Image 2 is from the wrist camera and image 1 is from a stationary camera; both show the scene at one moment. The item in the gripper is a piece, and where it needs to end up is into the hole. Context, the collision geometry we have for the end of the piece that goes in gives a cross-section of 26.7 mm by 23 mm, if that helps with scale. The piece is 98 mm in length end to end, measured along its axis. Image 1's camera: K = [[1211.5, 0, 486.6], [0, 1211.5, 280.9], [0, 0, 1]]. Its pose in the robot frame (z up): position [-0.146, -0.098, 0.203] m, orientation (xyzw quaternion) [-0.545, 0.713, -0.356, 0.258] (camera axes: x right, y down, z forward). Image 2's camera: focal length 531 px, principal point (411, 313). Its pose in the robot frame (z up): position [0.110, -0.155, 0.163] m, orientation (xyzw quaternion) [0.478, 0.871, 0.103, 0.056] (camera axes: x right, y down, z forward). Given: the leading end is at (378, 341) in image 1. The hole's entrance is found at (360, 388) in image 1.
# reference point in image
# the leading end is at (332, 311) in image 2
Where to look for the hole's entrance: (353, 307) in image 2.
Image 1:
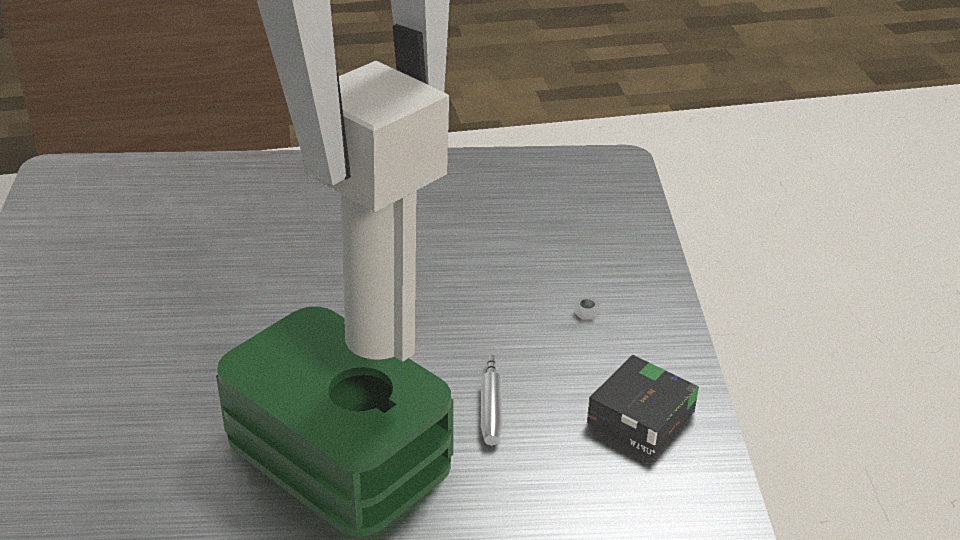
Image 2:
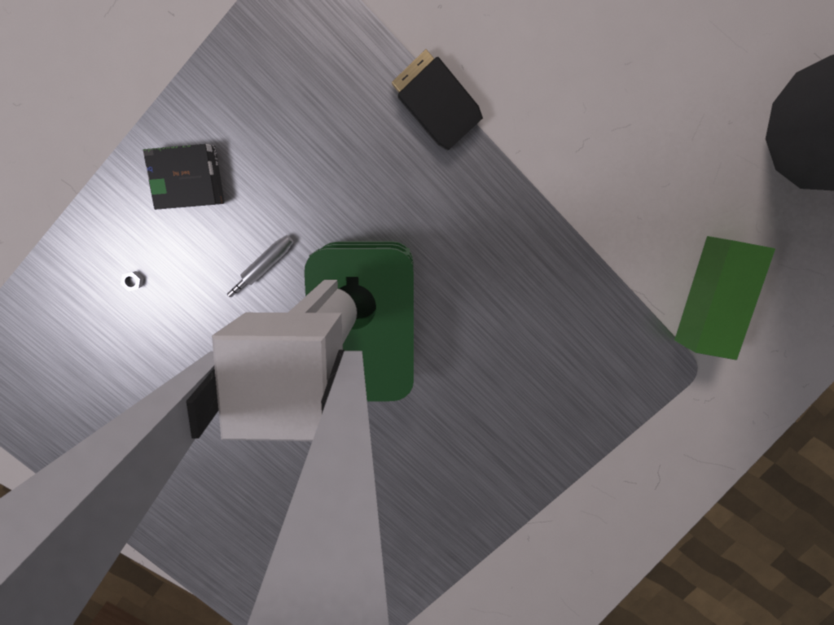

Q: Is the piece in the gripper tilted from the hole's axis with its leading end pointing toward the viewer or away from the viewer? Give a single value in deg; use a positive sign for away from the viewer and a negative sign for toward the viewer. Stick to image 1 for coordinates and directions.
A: -1
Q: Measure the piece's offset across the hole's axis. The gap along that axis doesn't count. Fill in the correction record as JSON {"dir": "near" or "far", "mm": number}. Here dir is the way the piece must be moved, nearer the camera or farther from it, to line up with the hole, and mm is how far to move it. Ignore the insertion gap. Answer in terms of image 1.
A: {"dir": "near", "mm": 3.4}
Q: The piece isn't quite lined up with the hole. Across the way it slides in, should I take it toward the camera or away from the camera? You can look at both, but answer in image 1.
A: toward
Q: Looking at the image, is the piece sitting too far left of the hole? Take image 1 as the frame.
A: No
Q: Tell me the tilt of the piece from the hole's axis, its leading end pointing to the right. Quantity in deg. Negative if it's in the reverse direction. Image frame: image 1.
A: -2
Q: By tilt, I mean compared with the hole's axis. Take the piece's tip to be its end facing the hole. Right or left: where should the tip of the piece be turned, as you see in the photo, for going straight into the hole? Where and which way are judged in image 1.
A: right
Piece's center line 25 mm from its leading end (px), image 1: (377, 284)
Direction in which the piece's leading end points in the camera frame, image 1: [-0.04, 0.81, 0.59]
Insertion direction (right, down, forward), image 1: [-0.02, 0.79, 0.61]
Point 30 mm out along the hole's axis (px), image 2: (345, 321)
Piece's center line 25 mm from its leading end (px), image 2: (321, 325)
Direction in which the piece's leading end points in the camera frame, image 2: [0.04, -0.23, 0.97]
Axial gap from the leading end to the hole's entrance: 19.3 mm
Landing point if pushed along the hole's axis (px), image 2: (337, 302)
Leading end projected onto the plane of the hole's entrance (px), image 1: (379, 381)
